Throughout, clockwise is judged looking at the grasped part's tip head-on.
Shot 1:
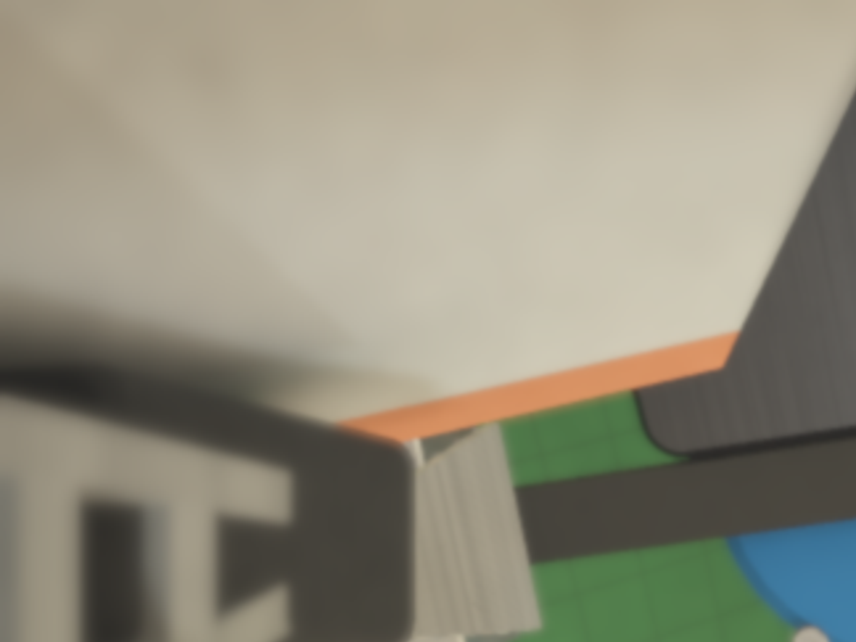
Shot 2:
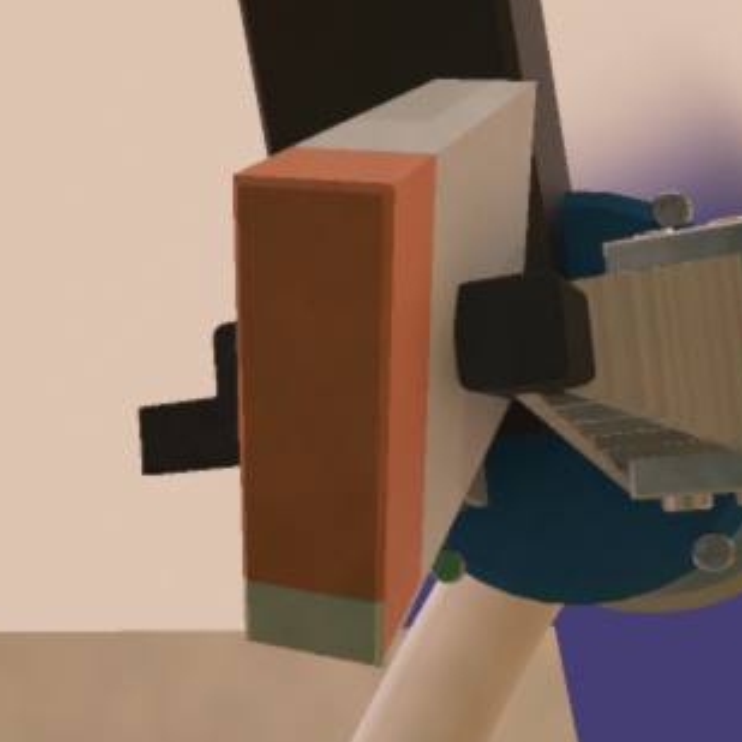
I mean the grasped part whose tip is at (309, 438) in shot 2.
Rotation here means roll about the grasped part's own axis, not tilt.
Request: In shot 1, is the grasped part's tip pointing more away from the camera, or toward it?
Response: Away

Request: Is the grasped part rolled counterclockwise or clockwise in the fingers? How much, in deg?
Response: Clockwise, 15 deg
